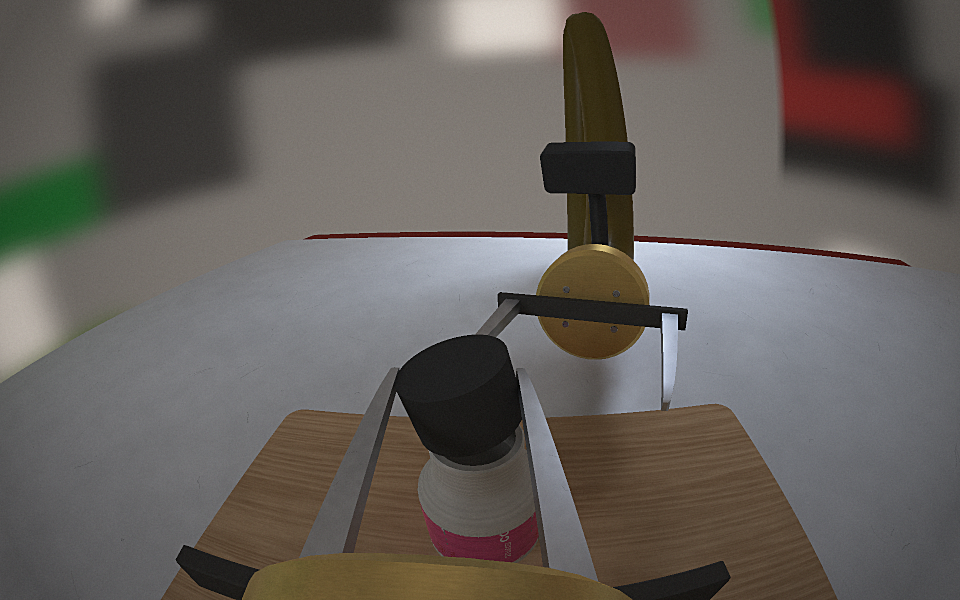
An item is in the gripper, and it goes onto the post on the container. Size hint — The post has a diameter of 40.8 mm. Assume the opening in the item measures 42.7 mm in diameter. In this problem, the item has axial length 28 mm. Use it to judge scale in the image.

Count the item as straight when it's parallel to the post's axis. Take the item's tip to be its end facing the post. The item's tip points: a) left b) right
b
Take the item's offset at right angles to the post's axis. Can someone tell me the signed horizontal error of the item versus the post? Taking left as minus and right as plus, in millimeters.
-1.2 mm
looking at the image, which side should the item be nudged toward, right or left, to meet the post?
right
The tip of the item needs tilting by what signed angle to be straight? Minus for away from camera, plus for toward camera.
-1.9°
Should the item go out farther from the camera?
No
